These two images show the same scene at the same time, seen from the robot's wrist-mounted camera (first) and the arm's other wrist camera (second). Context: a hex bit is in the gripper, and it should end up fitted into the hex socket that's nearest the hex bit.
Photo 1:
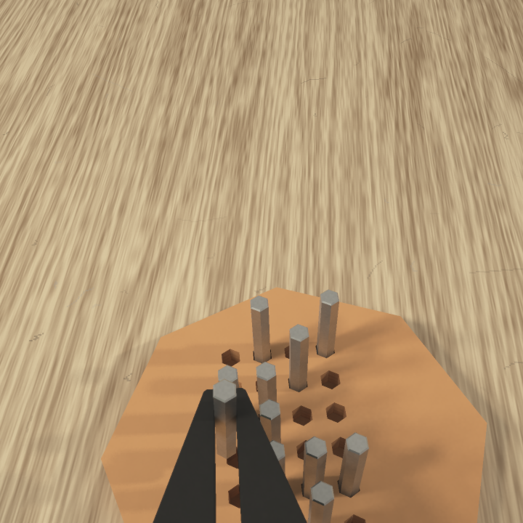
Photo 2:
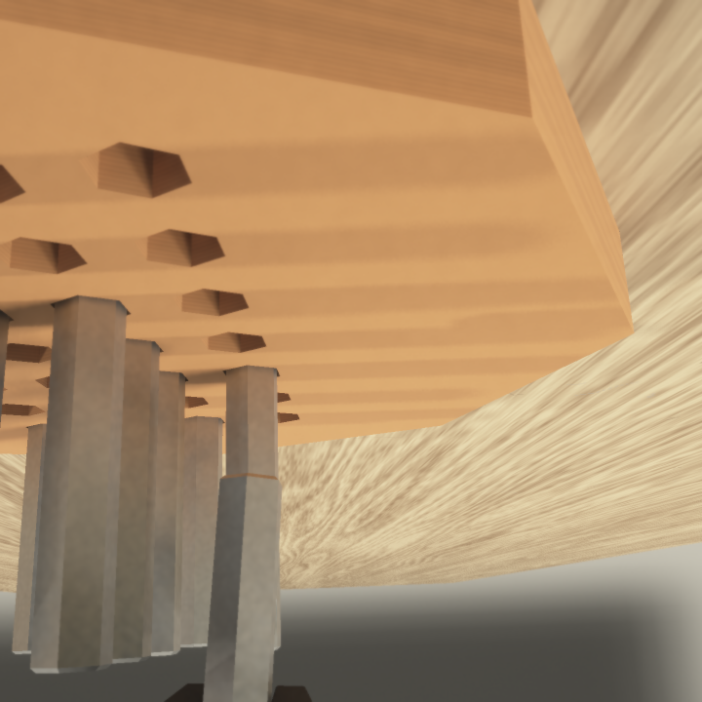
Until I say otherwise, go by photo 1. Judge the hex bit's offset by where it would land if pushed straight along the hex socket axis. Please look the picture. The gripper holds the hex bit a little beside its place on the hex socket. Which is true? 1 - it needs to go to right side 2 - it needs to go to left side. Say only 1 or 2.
1

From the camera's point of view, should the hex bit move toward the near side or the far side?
Toward the far side.

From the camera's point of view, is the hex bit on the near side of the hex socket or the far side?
The near side.

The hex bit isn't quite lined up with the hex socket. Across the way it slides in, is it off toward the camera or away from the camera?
toward

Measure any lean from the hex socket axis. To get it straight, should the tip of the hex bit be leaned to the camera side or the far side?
Lean it 3° to the camera side.

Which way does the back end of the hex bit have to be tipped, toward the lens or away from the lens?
Away from the lens

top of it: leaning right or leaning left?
right

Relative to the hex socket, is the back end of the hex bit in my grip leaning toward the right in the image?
Yes
